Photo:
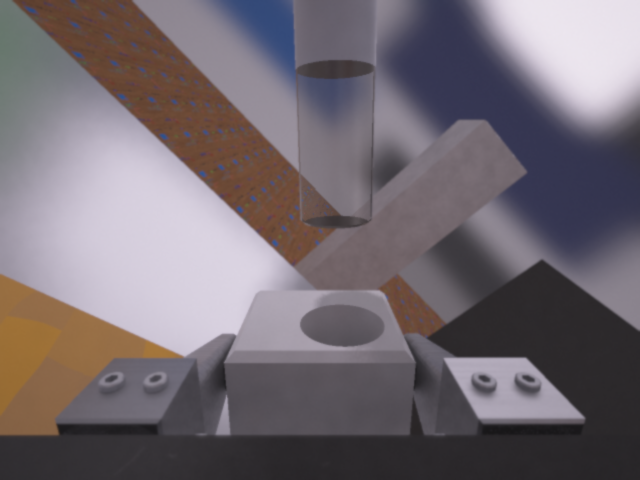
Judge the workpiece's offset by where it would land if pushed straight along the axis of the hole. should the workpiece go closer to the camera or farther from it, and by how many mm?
closer to the camera, 21.2 mm
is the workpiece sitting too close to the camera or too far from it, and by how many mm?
too far from the camera, 21.2 mm
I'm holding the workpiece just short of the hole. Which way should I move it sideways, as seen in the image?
Right.
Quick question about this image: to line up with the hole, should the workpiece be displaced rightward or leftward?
It should be displaced rightward.
